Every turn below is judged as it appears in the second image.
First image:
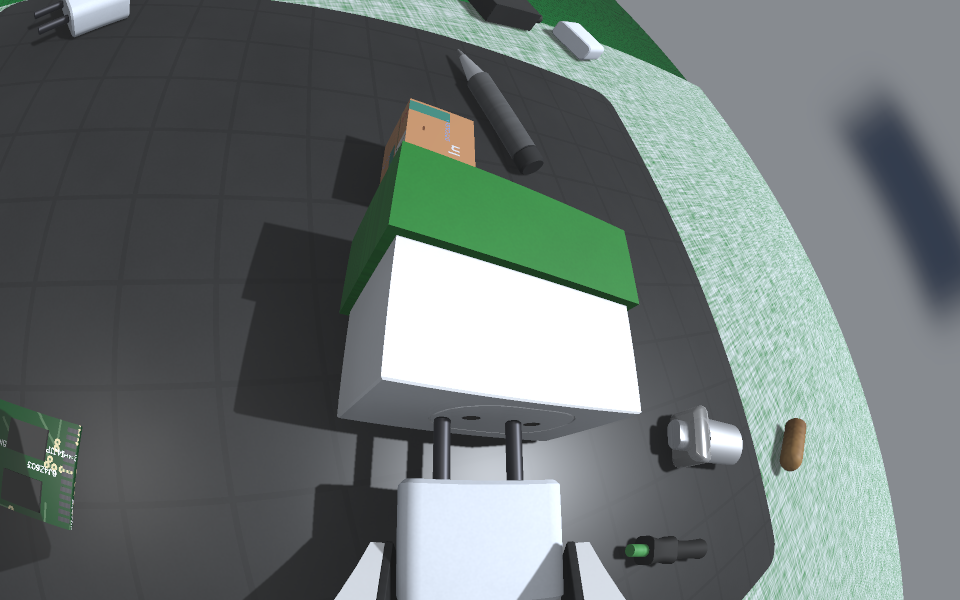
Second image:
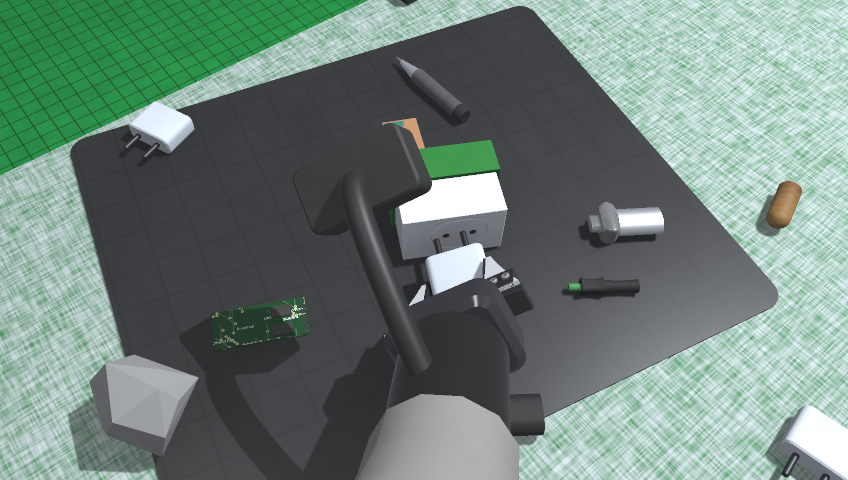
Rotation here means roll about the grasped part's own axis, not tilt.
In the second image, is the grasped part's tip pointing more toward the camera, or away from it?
away

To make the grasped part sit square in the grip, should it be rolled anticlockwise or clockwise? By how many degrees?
14 deg anticlockwise

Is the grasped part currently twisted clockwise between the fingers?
yes
